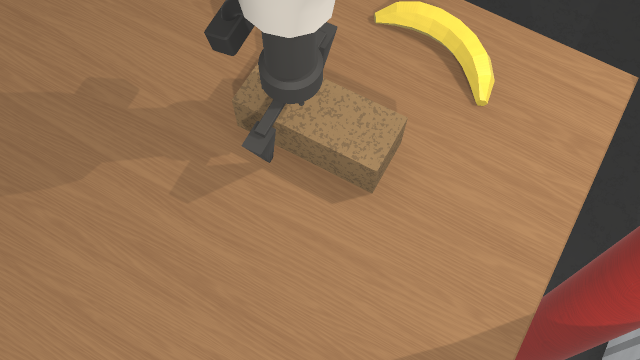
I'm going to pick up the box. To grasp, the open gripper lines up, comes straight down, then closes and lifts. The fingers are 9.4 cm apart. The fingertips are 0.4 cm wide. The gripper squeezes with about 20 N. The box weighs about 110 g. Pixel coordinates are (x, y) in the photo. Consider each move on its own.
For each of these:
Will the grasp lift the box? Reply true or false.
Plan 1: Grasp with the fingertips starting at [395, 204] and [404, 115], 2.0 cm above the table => false
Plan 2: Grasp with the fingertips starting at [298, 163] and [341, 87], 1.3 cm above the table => true
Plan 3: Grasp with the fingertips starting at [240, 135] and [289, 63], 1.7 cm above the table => true
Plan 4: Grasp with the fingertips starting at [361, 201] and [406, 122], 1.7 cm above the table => true
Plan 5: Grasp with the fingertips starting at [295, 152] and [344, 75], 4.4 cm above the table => true
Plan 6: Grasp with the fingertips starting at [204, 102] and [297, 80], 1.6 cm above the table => false
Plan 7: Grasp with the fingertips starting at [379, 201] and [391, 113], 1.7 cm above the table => false
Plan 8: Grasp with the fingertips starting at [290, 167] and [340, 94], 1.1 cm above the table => true
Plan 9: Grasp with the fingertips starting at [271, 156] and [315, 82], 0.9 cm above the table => true
